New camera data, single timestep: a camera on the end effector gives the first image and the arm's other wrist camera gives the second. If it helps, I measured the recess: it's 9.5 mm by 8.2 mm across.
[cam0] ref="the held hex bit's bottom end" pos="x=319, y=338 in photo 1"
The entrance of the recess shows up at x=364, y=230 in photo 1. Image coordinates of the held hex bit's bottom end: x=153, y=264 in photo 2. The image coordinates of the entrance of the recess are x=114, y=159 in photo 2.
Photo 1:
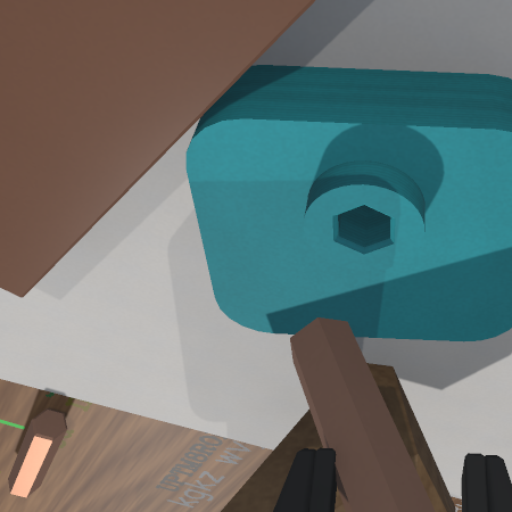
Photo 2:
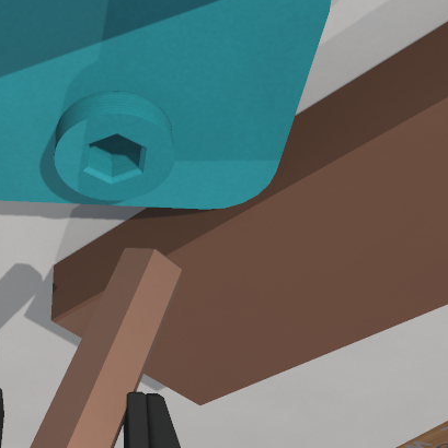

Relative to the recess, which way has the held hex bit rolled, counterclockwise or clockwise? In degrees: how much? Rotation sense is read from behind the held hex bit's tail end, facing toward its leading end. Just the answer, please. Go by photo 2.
1° counterclockwise
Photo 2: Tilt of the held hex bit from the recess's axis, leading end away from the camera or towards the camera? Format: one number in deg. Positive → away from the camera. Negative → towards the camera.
-4
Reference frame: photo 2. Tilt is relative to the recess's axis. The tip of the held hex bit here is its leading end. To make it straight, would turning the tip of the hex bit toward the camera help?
No
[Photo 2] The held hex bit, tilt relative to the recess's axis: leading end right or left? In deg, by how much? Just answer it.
24° right
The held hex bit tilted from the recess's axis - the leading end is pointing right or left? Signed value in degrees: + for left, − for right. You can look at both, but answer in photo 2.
-24
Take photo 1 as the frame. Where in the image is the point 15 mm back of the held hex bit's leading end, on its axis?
x=354, y=425
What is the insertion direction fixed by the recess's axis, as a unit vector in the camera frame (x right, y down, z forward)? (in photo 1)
[0.03, -0.66, 0.75]
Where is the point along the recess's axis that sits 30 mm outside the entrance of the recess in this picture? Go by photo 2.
x=120, y=323
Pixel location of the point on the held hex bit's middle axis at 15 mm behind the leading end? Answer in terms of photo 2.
x=110, y=360
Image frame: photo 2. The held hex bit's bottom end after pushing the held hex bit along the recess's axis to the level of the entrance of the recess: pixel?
x=144, y=159
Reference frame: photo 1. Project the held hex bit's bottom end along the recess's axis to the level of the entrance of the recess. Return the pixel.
x=334, y=230
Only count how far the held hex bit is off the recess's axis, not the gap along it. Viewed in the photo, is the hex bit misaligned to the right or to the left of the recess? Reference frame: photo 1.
Left
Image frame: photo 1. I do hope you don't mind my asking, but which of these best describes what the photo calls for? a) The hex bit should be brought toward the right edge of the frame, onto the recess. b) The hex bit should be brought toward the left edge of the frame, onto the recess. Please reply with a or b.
a
